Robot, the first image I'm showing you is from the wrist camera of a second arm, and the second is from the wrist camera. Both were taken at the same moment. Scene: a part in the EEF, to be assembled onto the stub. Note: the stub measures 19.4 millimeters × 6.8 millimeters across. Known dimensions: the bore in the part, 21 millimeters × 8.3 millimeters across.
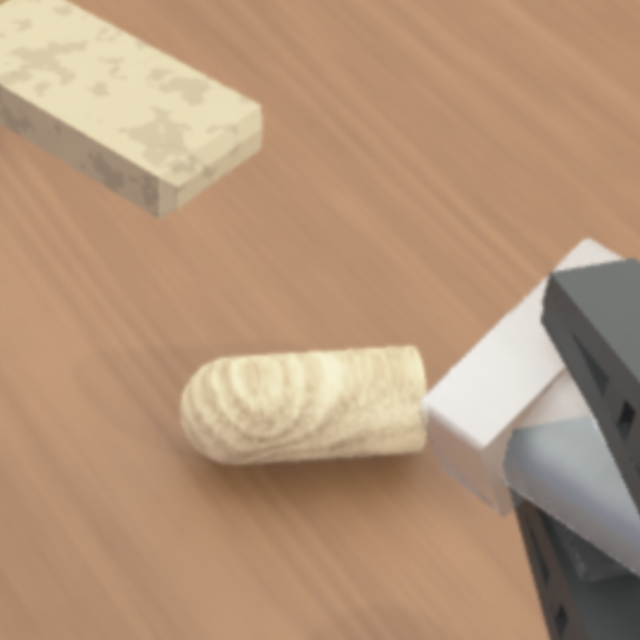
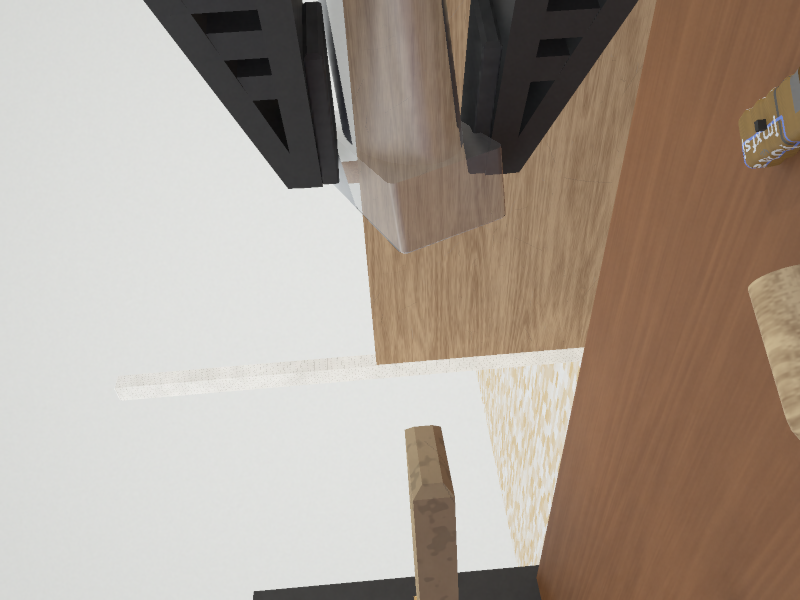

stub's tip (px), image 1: [220, 167]
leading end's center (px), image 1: [513, 356]
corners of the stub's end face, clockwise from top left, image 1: [178, 187], [261, 127], [260, 148], [178, 208]
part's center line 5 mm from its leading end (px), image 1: [547, 378]
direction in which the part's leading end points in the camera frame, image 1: [-0.63, -0.51, 0.59]
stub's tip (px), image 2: [427, 452]
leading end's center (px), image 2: [409, 196]
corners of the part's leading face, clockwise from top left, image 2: [326, 178], [415, 149], [509, 217], [402, 256]
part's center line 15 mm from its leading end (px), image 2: [392, 89]
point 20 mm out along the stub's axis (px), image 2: [422, 351]
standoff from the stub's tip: 46.7 mm
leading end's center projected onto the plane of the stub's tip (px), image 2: [425, 466]
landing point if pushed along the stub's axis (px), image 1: [201, 176]
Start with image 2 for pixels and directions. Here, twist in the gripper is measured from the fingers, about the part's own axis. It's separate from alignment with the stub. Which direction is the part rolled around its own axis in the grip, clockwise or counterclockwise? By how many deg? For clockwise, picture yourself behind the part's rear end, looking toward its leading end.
20.4° counterclockwise
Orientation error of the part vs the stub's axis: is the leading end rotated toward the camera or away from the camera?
away
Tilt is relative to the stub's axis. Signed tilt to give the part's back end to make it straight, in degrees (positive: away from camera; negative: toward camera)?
+10.3°
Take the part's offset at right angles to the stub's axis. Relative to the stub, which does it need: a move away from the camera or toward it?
away
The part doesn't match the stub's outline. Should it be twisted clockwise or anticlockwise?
clockwise
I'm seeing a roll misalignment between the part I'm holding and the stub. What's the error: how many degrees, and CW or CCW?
19.9° CCW
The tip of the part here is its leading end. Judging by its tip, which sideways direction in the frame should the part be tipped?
Left
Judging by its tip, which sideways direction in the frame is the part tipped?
Right
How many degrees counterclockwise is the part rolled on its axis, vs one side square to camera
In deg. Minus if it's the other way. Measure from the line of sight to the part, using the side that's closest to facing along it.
21.2
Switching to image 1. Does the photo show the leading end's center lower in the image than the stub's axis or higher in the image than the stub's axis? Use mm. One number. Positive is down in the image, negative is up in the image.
2.2
